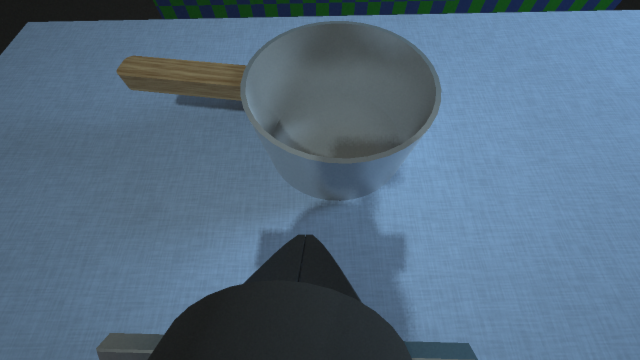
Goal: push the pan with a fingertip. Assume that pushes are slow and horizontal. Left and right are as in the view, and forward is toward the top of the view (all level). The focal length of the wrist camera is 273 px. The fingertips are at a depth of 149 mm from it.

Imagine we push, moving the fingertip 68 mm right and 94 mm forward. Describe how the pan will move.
It slides, and turns counterclockwise by about 30° (seen from above).

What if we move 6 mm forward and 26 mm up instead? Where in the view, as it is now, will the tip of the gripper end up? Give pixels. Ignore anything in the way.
(303, 210)

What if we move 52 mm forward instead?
(307, 158)

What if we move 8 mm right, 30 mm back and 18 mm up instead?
(320, 294)

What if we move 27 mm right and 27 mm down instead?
(350, 252)

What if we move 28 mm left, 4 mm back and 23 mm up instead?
(243, 234)

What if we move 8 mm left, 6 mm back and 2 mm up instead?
(290, 249)

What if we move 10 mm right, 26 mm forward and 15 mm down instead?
(324, 207)
